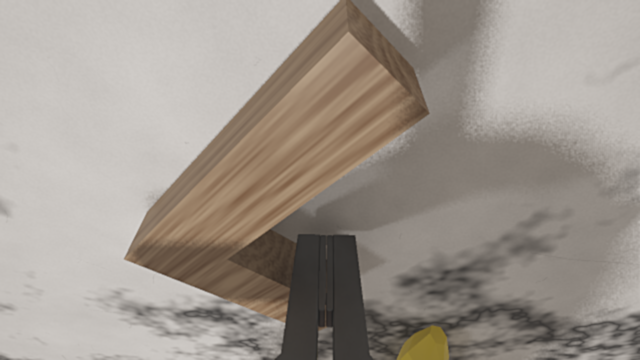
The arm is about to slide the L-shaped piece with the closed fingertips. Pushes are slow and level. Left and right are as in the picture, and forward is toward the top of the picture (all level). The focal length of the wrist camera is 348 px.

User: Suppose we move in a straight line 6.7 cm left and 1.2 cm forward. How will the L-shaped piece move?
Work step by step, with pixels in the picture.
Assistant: The push goes from (326, 245) to (137, 221).
In the picture, it goes mostly left.
The center of mass is at (262, 222).
The push's line passes below the center of mass.
Pushing left, below the center of mass, turns it clockwise.
Answer: It slides, and turns clockwise by about 40° (seen from above).
